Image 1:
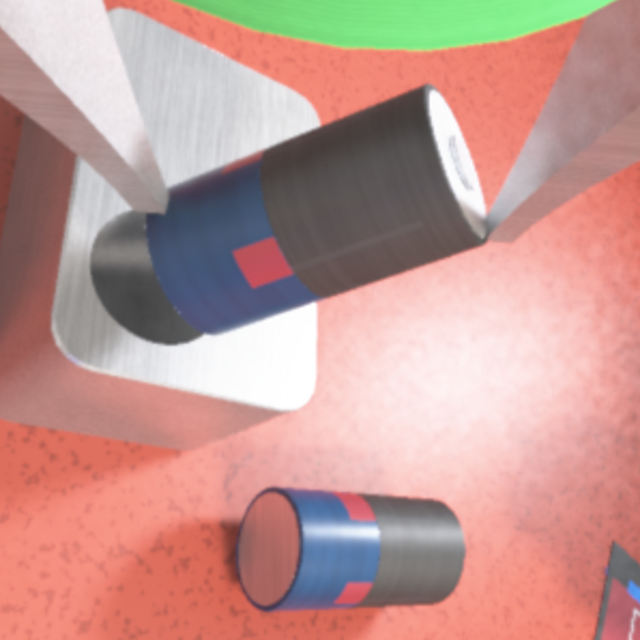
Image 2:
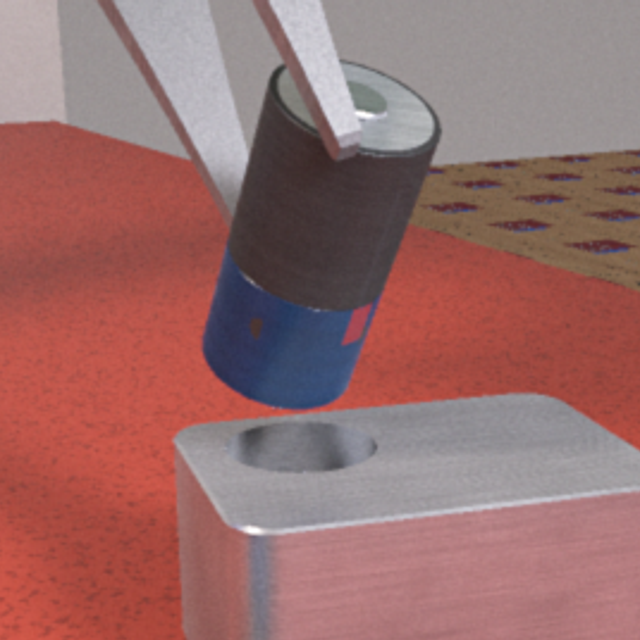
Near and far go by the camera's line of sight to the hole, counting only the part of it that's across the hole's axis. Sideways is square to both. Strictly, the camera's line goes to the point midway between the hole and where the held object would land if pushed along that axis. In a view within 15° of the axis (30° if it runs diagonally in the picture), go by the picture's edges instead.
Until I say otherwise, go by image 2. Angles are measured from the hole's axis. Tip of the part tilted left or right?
Left
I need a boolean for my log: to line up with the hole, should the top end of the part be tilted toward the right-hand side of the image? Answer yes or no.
no
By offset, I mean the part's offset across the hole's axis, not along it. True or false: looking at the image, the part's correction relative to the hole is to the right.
True
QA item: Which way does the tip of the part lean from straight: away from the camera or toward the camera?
The tip leans 23° away from the camera.
